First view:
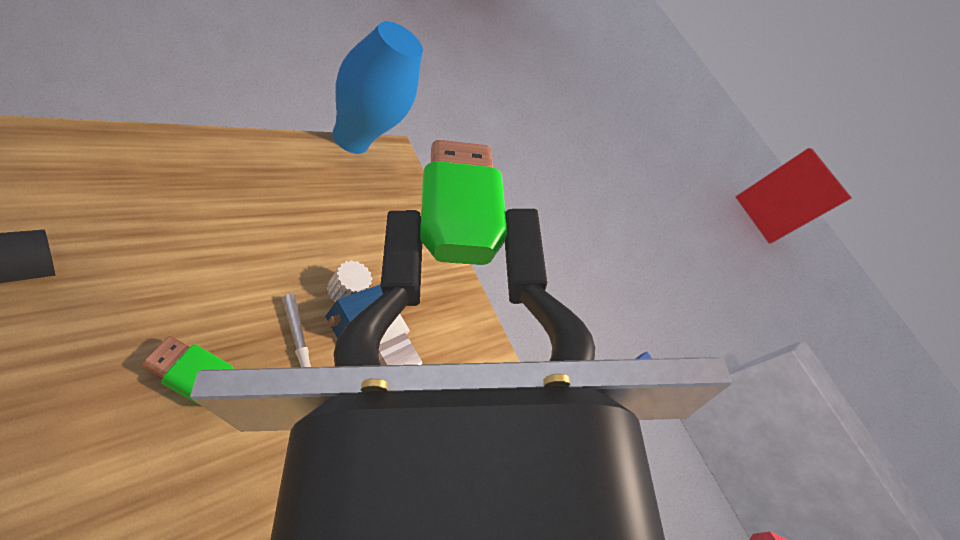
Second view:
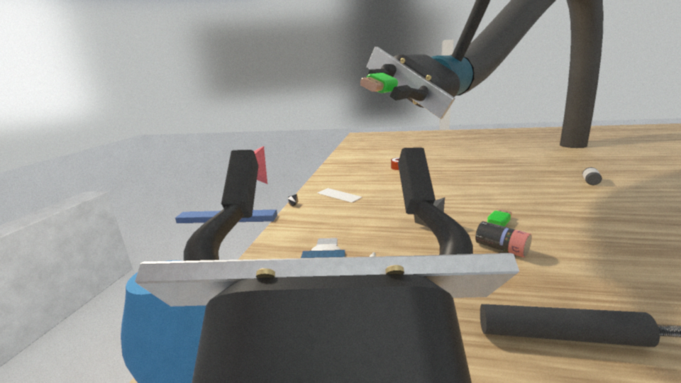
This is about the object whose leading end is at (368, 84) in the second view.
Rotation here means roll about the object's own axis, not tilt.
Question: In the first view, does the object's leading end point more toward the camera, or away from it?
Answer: Away
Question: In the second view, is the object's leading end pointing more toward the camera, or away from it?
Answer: Toward
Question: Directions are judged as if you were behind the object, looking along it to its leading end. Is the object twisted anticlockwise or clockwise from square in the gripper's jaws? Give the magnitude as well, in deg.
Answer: Clockwise, 10 deg
